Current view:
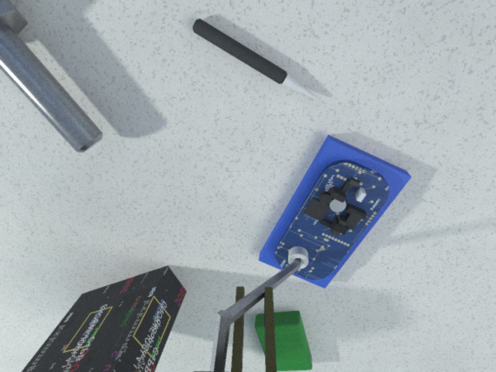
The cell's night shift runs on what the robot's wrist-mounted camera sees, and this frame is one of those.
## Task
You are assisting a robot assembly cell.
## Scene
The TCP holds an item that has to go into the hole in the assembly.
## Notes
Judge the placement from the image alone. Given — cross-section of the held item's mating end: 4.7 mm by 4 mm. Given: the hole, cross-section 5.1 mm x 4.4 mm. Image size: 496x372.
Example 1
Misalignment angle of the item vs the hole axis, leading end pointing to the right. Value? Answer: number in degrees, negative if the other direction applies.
17
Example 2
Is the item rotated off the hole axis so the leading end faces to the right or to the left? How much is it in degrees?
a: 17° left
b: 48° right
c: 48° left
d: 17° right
d
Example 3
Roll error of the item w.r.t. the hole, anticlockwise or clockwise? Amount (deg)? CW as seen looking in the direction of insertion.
Can't tell exactly from this view: probably between 18° anticlockwise and 52° anticlockwise. I'd look again from closer, or from another side.
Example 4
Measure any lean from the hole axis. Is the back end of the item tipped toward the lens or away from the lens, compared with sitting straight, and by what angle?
Toward the lens, 27°
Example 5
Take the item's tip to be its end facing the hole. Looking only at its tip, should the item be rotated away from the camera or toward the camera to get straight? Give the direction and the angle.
Toward the camera, 27°
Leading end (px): [297, 264]
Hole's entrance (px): [298, 262]
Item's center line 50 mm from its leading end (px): [257, 294]
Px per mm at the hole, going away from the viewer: 1.5
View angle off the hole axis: 40°
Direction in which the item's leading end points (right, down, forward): [0.44, -0.01, 0.90]
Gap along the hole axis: 2.1 mm
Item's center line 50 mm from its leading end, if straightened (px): [297, 351]
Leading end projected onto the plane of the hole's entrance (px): [296, 262]
